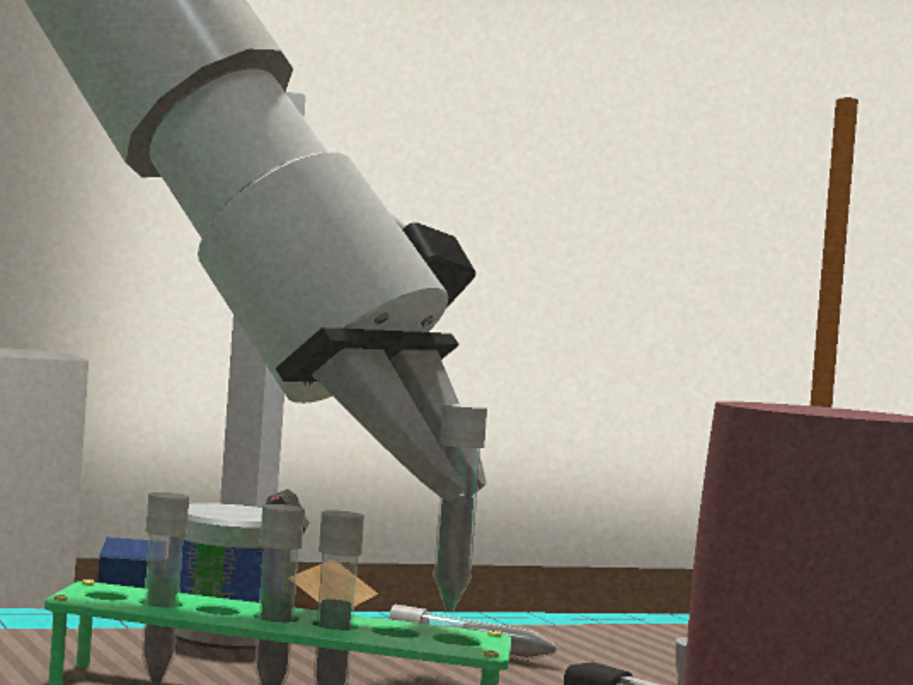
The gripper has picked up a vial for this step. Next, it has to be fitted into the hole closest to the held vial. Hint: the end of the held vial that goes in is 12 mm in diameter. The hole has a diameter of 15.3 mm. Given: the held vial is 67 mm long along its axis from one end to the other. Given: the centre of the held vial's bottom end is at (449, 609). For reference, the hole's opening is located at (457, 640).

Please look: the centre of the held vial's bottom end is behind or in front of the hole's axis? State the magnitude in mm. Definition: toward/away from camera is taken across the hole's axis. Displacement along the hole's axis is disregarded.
Unclear from this view: probably between 4 mm in front and 7 mm behind. A closer look or another angle would help.
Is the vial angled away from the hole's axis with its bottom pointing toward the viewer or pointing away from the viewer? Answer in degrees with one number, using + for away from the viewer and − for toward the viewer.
0
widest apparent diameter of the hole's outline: 47 px
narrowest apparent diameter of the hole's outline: 10 px
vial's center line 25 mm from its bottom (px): (455, 534)
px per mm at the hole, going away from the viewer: 0.6
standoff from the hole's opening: 10 mm
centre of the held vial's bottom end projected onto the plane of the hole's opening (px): (447, 639)
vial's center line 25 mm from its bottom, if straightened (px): (455, 534)
